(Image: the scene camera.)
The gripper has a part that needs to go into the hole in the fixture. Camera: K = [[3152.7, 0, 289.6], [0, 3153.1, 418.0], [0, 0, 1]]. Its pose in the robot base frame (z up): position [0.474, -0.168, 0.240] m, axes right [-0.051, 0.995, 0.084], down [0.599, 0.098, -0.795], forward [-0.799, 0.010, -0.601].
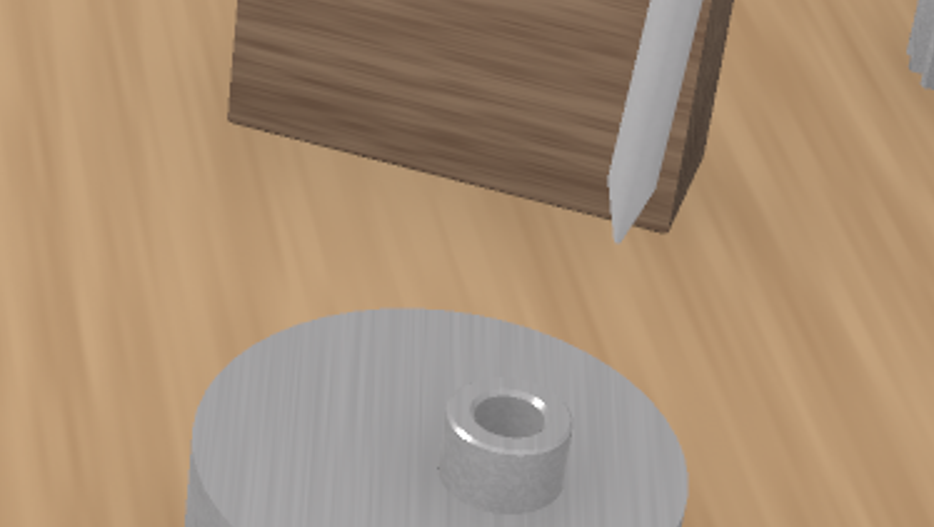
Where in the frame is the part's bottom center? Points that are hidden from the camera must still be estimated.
(617, 241)

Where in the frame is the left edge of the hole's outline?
(475, 407)

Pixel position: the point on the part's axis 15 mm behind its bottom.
(646, 122)

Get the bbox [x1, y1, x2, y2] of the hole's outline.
[475, 392, 545, 434]

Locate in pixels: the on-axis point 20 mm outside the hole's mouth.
(533, 264)

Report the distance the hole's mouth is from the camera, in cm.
35.1 cm

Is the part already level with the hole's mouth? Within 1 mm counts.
no

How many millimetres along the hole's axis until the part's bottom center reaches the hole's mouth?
26.6 mm

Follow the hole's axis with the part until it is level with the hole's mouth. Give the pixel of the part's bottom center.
(581, 441)

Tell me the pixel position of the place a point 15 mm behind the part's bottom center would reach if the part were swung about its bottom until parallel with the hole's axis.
(638, 119)

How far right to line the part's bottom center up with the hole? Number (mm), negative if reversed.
-8.3

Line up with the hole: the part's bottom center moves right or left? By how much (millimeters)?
8.3 mm left

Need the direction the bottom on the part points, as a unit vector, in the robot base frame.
[-0.03, -0.05, -1.00]

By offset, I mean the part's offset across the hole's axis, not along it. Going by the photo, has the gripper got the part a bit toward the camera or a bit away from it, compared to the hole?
A bit toward the camera, 3.1 mm.

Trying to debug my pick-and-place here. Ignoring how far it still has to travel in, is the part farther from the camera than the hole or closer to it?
Closer

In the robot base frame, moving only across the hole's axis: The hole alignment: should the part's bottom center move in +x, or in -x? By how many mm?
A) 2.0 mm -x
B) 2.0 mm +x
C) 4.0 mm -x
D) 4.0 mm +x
C

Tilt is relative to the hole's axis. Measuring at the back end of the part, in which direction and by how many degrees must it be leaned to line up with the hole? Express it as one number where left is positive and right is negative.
+3°

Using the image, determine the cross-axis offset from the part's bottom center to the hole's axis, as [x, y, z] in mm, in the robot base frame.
[-4.0, -7.9, 0.0]

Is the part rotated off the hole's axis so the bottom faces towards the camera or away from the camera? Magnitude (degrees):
1° away

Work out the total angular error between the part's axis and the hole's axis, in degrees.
3

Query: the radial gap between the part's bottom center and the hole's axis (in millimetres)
8.9
